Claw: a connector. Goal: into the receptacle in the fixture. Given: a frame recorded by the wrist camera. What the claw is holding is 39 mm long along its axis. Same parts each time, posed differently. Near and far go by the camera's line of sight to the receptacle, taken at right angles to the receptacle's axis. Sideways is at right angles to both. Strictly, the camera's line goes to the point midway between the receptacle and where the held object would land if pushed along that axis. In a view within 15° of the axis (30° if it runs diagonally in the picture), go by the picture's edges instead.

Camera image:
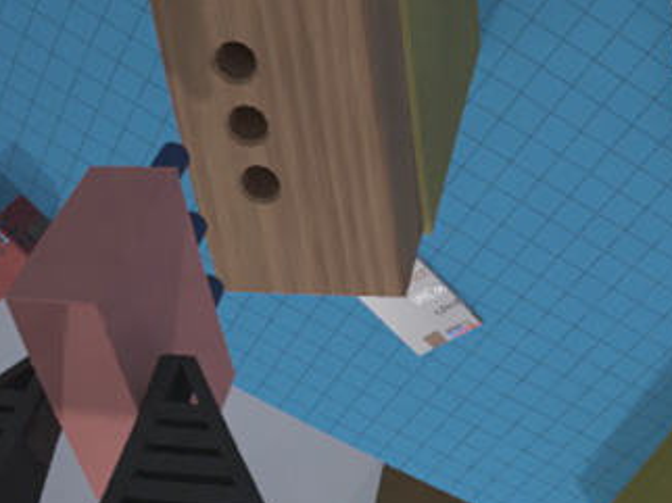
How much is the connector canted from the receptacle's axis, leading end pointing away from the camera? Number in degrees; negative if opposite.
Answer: 0
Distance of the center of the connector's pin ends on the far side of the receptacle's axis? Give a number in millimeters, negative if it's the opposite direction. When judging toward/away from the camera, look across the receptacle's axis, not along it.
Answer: +0.9
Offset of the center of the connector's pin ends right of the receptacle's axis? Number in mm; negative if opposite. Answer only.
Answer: 0.0
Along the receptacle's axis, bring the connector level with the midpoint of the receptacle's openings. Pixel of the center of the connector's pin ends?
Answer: (244, 128)

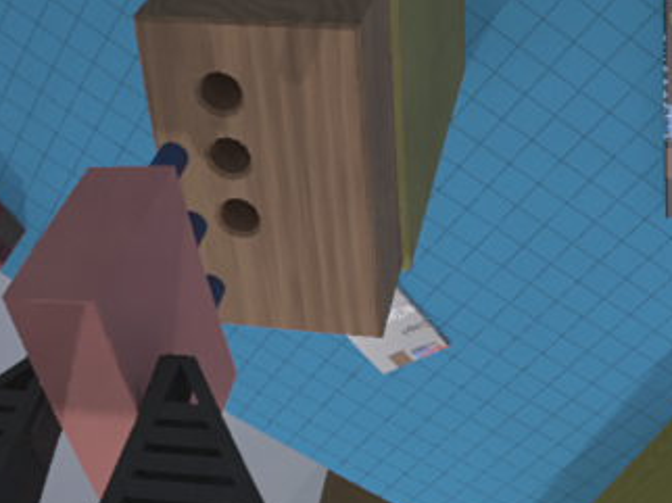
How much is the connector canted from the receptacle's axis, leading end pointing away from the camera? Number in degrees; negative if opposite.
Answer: 0
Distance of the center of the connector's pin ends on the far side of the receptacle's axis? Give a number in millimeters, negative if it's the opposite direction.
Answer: -0.2
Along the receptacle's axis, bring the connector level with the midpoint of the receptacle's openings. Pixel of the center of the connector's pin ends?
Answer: (228, 157)

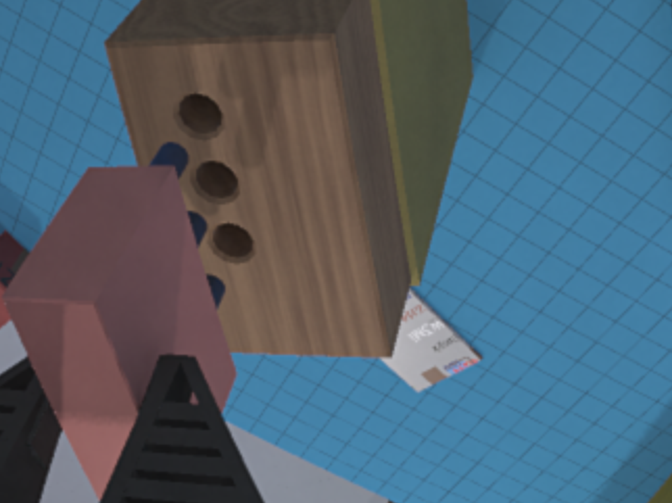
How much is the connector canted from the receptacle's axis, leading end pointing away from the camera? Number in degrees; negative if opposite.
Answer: 0
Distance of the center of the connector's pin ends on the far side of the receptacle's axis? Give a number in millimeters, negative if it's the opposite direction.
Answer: 0.0
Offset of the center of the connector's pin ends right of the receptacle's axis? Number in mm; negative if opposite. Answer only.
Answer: 0.0
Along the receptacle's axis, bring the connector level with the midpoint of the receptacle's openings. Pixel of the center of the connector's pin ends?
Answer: (215, 182)

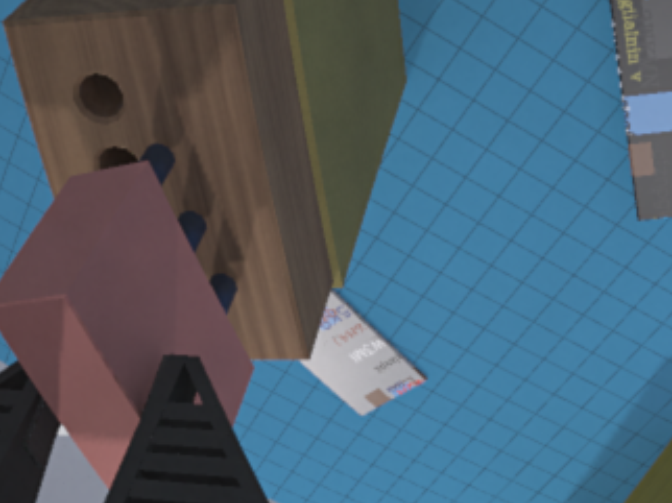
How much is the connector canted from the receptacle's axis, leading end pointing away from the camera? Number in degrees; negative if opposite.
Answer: -3
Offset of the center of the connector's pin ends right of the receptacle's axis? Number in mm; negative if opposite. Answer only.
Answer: +13.8
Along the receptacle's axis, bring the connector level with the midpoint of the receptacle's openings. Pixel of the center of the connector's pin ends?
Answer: (195, 217)

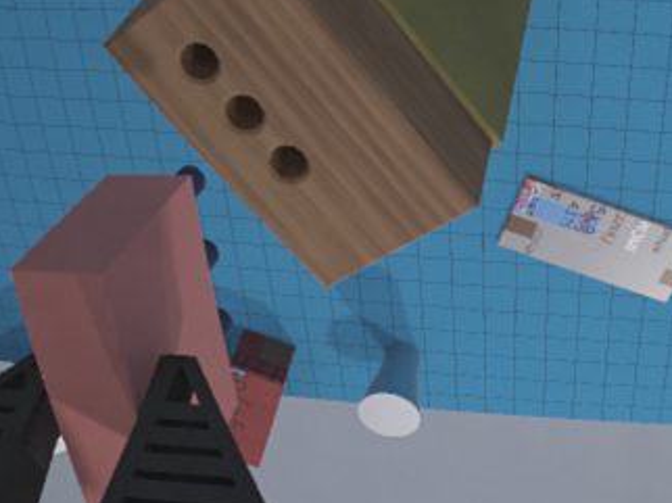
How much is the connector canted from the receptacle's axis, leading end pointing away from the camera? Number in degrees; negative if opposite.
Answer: +7
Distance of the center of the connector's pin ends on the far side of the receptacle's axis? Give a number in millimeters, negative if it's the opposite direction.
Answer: +3.2
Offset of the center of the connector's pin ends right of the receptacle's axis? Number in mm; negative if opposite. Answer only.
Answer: +5.1
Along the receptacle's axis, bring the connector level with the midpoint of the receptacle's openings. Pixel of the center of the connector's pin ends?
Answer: (261, 142)

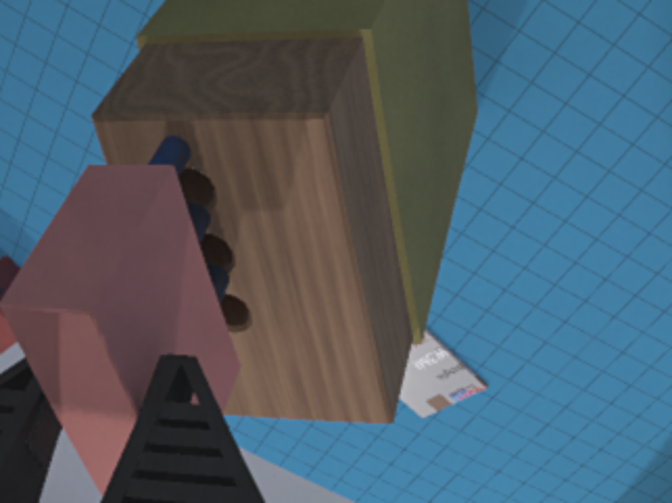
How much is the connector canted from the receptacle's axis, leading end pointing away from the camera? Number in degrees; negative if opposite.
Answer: -2
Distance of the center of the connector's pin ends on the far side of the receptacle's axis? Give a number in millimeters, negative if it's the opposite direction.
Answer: -6.6
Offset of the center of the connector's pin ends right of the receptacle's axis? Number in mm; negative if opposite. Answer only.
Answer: -4.5
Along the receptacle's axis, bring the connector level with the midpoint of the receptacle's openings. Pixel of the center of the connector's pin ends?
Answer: (197, 212)

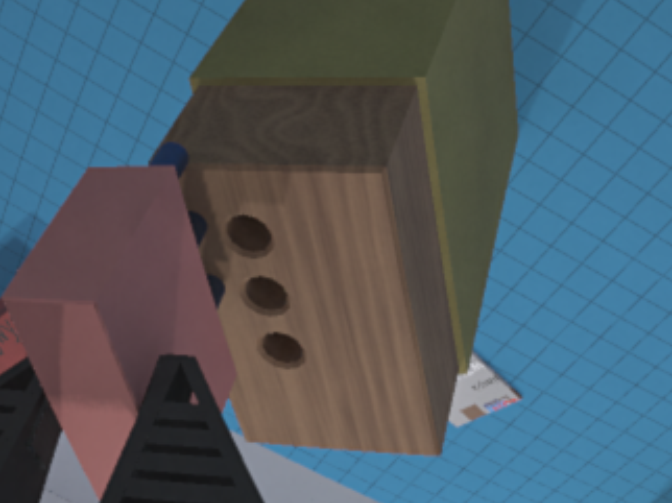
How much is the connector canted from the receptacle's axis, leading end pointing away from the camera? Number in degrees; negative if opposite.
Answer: +3
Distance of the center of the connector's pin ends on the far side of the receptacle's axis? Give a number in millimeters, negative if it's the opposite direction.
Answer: -7.9
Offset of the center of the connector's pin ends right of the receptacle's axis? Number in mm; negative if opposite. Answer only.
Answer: -14.8
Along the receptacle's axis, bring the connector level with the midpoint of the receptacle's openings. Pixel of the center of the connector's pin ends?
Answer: (194, 220)

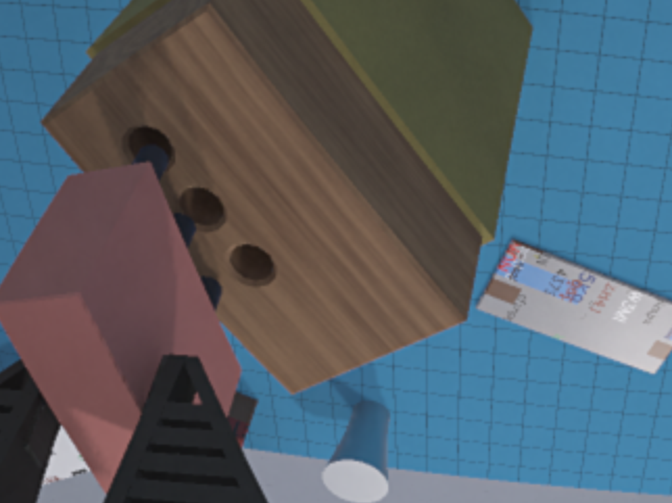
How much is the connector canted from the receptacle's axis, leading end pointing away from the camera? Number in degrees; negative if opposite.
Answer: +3
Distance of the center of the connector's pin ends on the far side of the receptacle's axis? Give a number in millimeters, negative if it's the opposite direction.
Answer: +3.5
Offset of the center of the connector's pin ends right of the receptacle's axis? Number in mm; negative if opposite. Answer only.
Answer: -1.3
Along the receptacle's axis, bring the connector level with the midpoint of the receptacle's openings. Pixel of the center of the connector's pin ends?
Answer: (184, 220)
